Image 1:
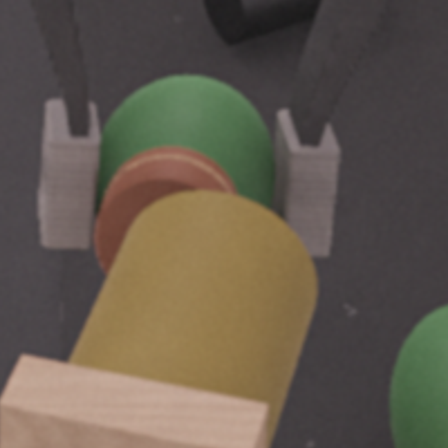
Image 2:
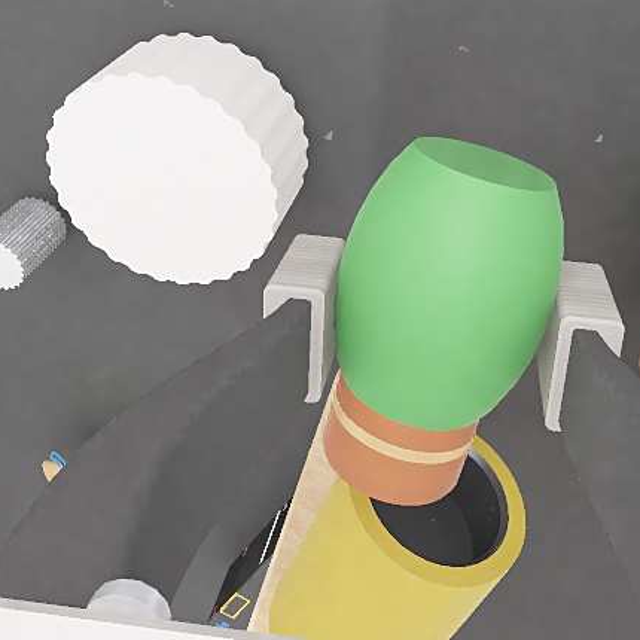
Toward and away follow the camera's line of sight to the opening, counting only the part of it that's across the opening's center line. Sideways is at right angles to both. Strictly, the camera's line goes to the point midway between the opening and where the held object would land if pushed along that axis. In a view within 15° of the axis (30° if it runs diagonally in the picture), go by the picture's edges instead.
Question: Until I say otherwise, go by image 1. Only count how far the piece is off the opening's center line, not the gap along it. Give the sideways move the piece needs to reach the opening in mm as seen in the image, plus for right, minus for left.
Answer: +10.1 mm

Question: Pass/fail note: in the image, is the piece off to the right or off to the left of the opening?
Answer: Off to the left

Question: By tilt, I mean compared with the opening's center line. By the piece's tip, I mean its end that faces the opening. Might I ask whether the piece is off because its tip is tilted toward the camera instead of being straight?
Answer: Yes

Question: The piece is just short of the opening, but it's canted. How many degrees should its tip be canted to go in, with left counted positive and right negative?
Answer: +3°

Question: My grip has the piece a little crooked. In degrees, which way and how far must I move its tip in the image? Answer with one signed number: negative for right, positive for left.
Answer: 3°

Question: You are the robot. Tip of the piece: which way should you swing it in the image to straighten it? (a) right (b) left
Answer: b
